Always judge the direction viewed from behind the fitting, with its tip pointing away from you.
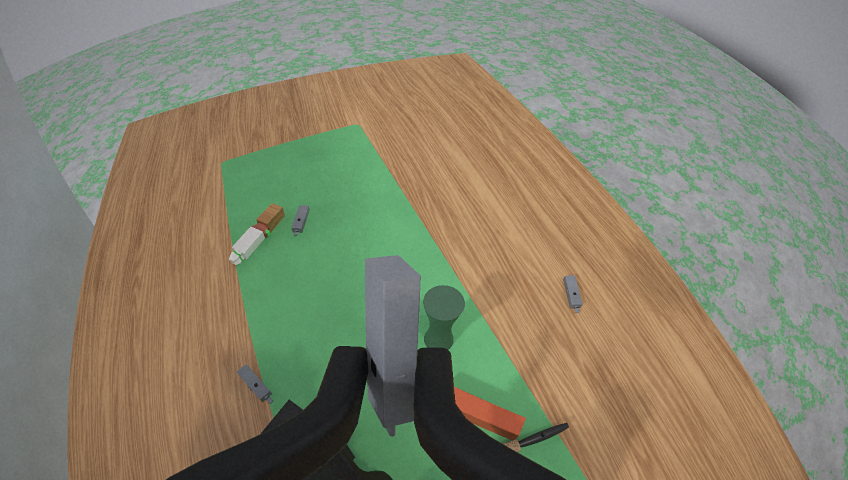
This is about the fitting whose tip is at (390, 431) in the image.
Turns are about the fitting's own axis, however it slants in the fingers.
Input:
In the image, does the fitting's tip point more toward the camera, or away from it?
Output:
away
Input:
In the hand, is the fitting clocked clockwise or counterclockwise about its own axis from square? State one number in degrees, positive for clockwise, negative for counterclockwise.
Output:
-24.8
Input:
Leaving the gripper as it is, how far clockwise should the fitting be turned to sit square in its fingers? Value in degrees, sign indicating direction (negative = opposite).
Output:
24.8
